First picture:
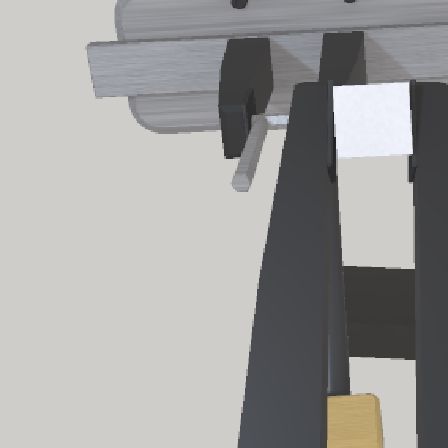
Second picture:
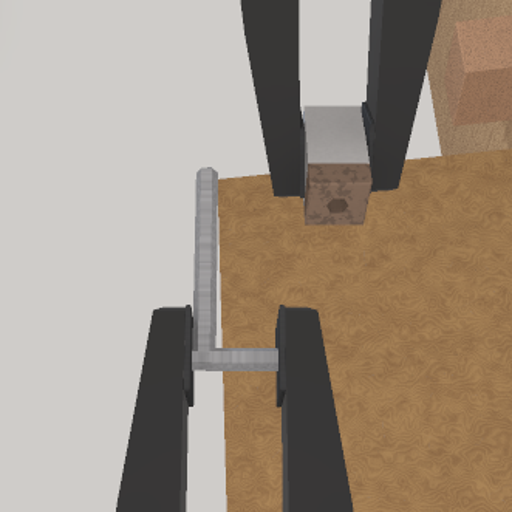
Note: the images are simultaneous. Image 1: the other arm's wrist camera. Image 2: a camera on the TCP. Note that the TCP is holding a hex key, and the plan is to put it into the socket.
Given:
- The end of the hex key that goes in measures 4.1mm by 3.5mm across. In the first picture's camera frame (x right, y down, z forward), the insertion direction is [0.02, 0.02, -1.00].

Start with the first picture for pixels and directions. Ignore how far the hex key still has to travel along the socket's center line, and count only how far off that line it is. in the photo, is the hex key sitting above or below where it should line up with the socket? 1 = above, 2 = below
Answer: 2
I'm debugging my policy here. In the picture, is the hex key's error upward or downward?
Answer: Downward
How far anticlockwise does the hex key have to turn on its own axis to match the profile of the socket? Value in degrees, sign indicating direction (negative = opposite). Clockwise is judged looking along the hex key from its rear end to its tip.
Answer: 0
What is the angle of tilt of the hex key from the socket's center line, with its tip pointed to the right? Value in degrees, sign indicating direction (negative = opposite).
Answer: 1
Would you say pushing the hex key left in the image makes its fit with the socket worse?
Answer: Yes
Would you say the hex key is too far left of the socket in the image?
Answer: Yes
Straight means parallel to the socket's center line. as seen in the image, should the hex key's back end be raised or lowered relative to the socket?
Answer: it should be lowered.
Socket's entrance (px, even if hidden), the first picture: [370, 120]
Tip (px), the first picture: [241, 183]
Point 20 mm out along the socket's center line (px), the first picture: [369, 120]
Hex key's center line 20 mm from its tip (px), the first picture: [253, 146]
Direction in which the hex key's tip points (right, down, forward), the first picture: [0.03, 0.34, -0.94]
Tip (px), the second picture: [207, 171]
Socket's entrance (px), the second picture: [337, 205]
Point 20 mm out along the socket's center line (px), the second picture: [345, 282]
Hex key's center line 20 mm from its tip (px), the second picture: [205, 272]
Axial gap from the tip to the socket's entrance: 2 mm
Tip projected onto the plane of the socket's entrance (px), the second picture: [207, 163]
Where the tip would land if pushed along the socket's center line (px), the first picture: [239, 185]
